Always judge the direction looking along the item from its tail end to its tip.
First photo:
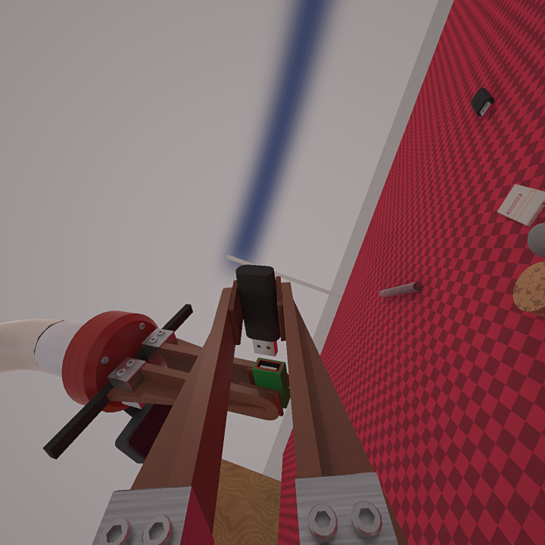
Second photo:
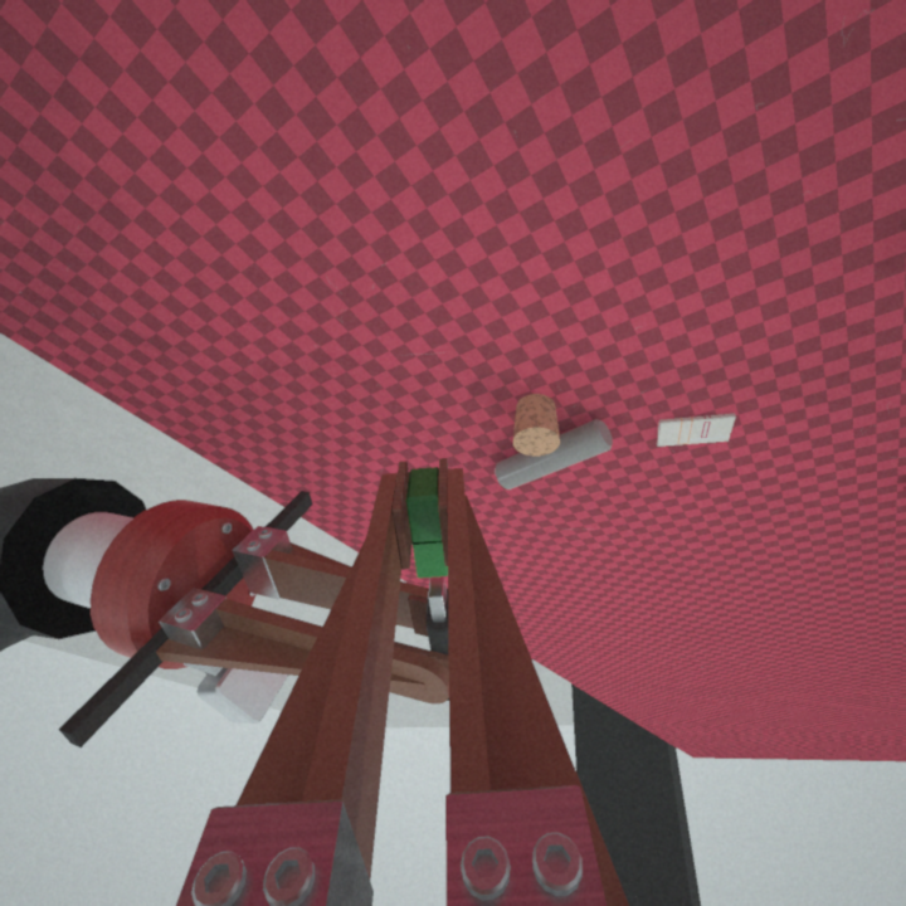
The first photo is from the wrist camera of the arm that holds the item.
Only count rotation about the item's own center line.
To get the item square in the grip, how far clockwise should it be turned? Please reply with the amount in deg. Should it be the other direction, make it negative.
-20
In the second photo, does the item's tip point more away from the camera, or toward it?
Toward
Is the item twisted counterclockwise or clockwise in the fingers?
Clockwise
